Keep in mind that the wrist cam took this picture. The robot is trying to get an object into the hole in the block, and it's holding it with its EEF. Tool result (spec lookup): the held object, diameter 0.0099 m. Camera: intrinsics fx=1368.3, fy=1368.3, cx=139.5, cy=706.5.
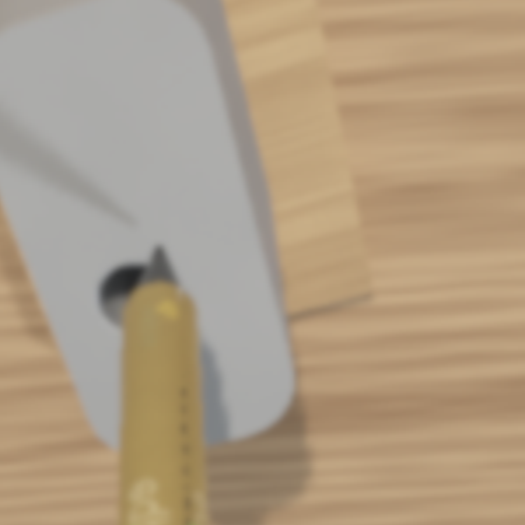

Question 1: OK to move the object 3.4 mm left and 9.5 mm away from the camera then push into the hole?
Yes. It's already straight, so go ahead.
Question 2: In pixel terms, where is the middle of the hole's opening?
(135, 300)
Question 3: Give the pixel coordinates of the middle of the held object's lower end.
(159, 247)
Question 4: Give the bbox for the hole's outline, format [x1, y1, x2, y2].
[97, 265, 173, 333]
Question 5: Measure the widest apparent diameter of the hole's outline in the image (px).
76
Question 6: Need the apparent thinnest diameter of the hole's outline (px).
68
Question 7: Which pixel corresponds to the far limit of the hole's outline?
(135, 334)
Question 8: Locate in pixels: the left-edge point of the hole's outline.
(97, 300)
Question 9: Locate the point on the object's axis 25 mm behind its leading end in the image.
(160, 346)
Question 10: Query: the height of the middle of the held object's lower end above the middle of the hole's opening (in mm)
2.2
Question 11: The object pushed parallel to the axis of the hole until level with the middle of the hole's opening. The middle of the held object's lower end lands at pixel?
(159, 239)
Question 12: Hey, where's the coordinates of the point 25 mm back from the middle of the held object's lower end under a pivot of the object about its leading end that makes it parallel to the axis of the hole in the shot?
(160, 346)
